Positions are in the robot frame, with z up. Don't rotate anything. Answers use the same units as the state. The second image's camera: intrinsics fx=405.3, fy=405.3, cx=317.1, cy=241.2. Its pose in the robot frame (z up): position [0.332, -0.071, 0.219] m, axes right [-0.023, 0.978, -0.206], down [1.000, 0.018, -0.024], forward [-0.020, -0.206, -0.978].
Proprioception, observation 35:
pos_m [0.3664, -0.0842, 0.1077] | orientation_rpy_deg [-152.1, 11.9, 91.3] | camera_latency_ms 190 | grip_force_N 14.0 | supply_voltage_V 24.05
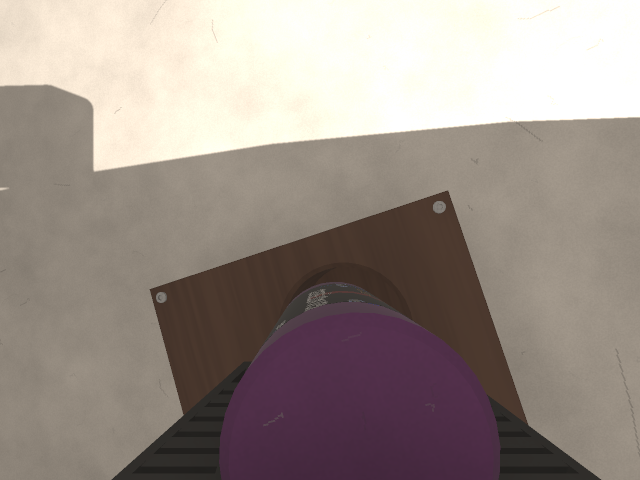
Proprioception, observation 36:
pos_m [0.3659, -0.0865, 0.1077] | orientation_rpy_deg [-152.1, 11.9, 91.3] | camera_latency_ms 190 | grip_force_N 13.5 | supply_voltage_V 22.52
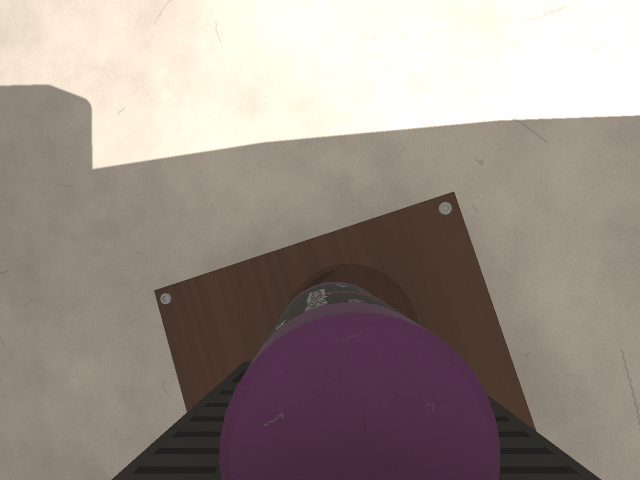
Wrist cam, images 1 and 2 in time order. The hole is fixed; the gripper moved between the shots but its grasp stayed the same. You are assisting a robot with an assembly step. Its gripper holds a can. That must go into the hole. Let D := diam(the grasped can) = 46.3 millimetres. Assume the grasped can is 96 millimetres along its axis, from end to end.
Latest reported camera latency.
190 ms
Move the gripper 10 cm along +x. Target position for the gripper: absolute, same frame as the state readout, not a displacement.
[0.4659, -0.0865, 0.1077]
